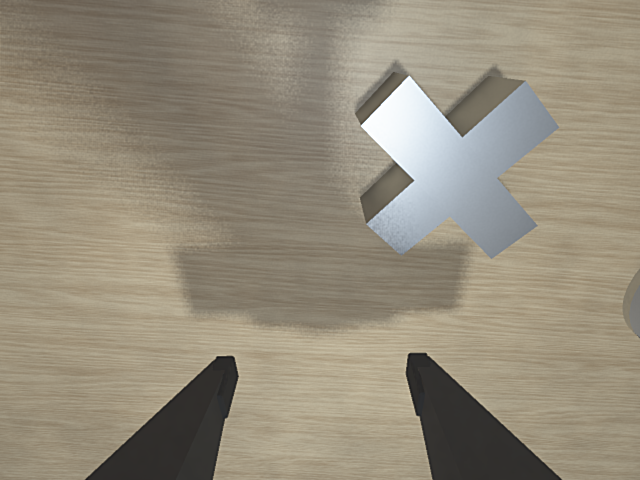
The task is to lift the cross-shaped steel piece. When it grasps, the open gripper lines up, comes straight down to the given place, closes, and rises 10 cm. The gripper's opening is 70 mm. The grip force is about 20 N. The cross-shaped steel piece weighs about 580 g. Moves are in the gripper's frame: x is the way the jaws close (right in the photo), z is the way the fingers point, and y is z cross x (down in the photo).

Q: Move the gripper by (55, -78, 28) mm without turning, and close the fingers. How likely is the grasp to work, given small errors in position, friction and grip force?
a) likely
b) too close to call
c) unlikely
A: b

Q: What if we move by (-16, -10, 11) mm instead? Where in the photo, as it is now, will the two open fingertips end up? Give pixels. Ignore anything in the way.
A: (202, 329) and (365, 326)

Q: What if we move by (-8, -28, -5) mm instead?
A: (200, 323) and (394, 319)

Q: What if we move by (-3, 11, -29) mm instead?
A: (215, 453) and (413, 451)

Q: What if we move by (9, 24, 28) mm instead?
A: (272, 355) and (407, 353)

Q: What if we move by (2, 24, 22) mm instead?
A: (258, 364) and (397, 362)

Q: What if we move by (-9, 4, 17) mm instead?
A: (227, 343) and (377, 340)

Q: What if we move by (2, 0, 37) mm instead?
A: (257, 307) and (394, 304)
